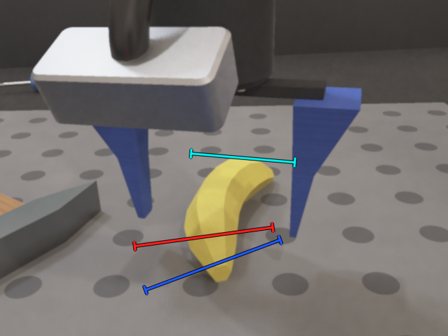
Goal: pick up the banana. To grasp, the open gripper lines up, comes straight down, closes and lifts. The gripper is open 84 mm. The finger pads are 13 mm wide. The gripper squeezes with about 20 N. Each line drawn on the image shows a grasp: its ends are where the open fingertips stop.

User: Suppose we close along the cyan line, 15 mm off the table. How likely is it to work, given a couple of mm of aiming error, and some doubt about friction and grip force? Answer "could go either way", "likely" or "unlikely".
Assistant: unlikely
